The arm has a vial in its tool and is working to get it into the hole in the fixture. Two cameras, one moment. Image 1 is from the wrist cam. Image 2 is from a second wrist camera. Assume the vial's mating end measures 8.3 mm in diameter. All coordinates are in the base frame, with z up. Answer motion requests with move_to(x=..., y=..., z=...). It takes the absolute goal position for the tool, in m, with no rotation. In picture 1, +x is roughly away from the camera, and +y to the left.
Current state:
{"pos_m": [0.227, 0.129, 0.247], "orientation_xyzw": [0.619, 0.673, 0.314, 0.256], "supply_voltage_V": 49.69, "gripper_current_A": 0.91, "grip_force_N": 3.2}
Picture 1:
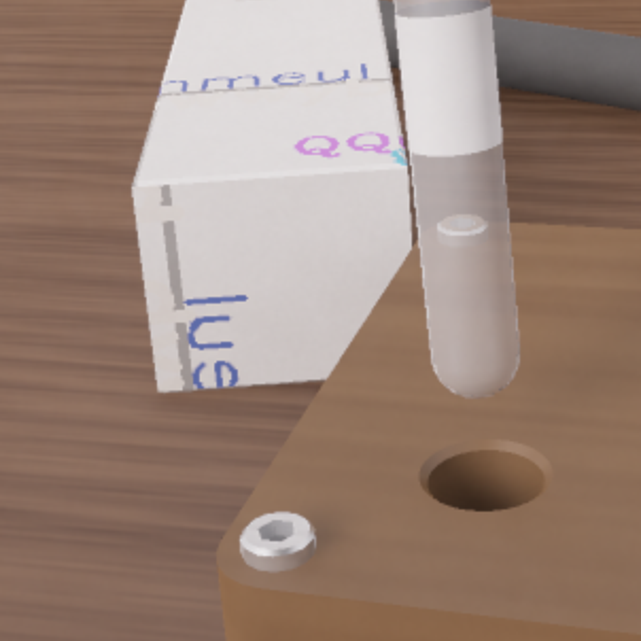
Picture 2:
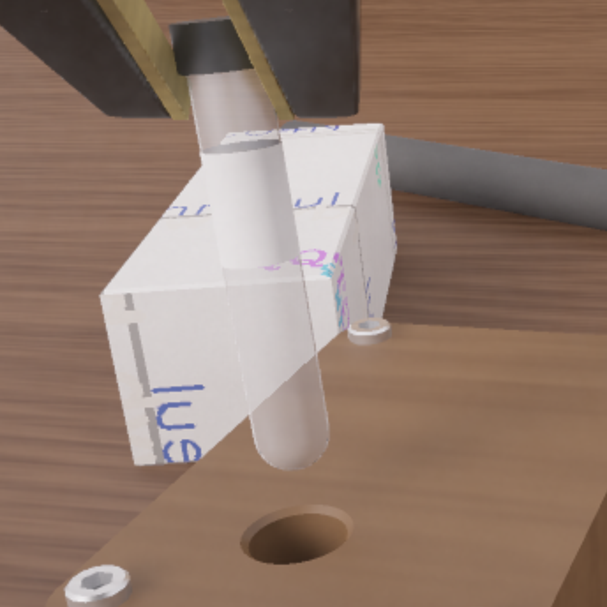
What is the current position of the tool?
[0.227, 0.129, 0.247]

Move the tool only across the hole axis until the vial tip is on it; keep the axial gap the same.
move_to(x=0.222, y=0.128, z=0.247)
